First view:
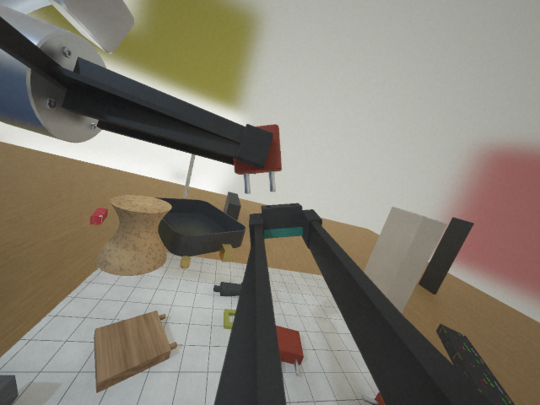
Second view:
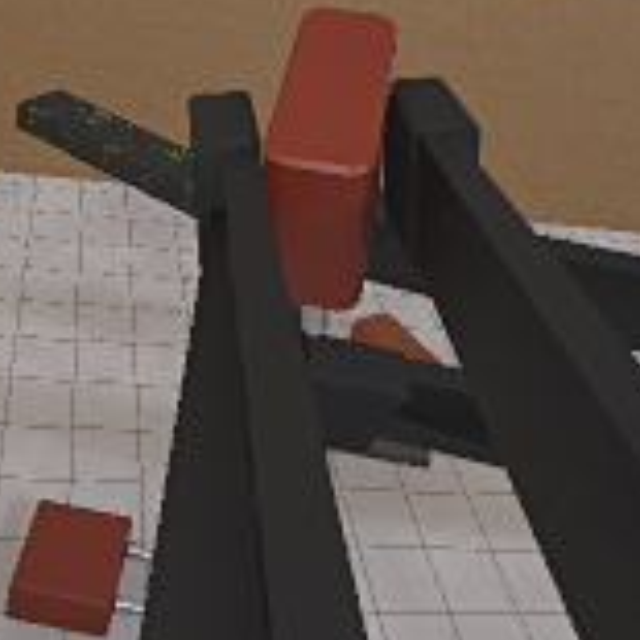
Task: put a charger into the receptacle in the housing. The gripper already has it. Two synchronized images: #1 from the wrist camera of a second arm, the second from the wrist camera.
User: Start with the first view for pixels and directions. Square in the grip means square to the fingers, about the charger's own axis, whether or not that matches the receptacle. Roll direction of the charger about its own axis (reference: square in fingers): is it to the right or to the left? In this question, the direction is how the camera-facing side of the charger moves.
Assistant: left
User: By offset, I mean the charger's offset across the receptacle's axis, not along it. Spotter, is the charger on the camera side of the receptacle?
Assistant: Yes
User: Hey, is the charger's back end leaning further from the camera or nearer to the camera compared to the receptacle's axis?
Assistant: further
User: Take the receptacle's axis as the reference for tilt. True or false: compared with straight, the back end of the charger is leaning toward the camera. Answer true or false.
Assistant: false
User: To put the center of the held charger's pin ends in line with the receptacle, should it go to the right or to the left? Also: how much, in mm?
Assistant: 15.2 mm right
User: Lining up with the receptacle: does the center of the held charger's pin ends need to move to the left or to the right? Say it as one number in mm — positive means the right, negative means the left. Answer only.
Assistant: 15.2
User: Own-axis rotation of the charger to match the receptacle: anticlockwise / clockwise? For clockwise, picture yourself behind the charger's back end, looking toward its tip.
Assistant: anticlockwise
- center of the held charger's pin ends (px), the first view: [260, 192]
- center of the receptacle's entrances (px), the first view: [281, 205]
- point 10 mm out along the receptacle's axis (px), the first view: [280, 192]
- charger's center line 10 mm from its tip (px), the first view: [259, 179]
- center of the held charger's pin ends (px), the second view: [323, 279]
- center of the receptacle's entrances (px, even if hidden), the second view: [299, 247]
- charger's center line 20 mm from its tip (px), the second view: [328, 202]
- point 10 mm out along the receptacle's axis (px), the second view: [309, 213]
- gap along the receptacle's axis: 11.3 mm
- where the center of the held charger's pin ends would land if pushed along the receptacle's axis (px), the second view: [311, 317]
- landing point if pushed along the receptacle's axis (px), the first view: [261, 207]
